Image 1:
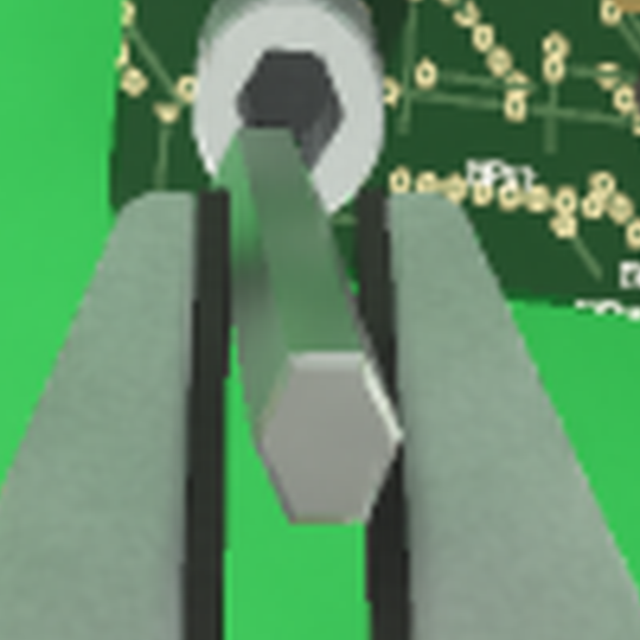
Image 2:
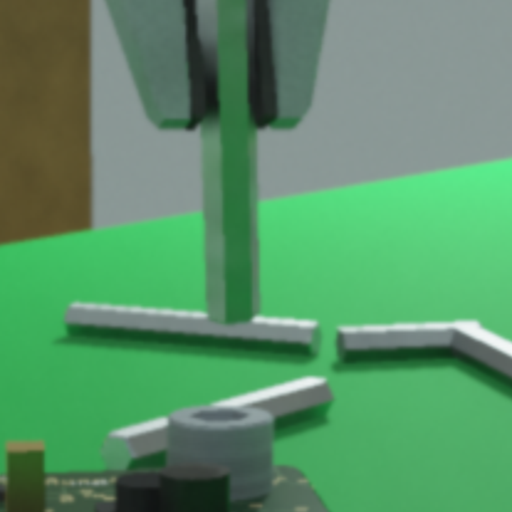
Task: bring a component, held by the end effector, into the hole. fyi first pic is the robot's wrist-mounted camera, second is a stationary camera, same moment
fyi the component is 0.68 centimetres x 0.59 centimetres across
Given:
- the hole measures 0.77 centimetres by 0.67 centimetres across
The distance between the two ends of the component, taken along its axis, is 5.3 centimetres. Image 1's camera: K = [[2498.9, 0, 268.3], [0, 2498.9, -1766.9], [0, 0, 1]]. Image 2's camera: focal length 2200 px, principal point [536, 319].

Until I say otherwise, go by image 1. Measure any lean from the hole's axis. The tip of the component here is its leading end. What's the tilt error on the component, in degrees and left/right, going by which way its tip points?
3° left

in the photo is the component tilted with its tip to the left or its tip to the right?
left

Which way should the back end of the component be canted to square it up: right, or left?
It should be canted left.

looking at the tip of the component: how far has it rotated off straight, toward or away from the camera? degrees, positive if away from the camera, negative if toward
+7°

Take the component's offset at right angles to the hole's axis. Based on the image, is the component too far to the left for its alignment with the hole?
Yes

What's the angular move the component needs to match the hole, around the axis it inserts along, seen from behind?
6 degrees clockwise

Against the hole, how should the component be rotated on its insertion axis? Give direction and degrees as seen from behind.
Clockwise 6°
